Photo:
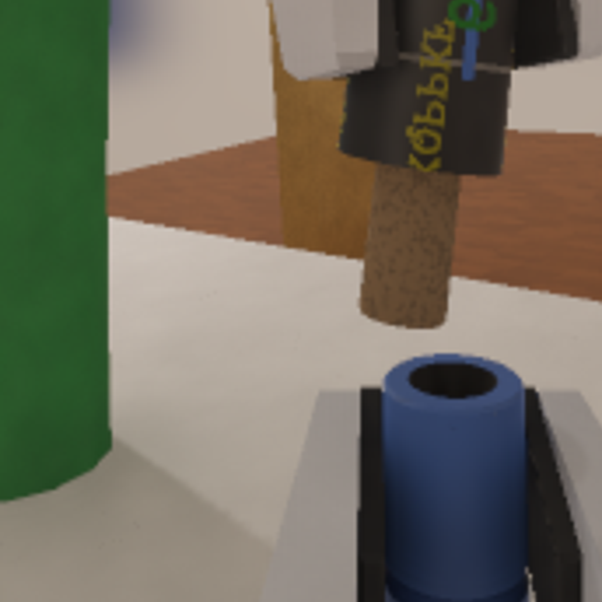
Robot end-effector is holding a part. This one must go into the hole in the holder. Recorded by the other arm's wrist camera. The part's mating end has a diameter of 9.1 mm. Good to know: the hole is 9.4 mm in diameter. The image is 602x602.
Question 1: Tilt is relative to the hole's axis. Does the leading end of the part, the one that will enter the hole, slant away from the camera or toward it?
toward
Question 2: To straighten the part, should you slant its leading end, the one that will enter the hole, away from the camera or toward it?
away
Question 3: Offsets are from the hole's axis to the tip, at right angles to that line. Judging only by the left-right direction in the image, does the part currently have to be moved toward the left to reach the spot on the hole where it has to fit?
No
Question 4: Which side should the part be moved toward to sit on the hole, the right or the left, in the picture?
right
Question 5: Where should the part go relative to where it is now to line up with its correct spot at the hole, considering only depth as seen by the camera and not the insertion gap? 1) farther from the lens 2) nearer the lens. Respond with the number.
1
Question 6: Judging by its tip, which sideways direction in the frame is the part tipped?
Left
